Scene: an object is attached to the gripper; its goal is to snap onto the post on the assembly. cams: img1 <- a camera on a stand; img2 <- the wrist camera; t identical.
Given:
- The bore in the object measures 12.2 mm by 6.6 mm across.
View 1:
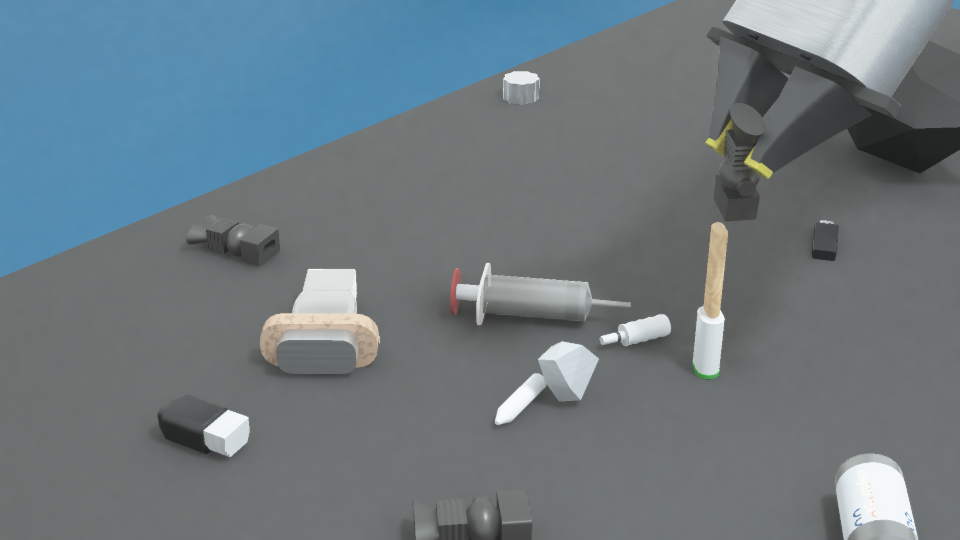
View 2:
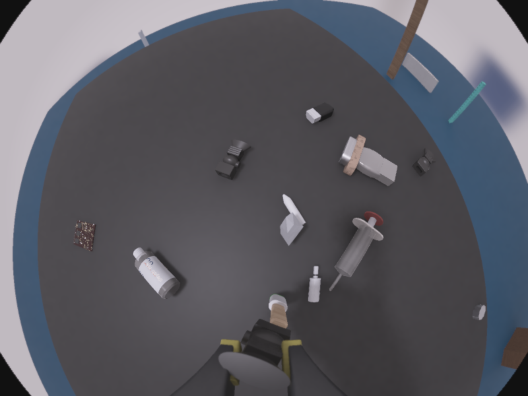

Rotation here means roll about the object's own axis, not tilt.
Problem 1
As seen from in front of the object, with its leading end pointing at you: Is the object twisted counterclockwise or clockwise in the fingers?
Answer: counterclockwise
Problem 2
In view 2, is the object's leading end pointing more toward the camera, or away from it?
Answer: away
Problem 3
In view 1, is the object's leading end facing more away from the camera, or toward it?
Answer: away
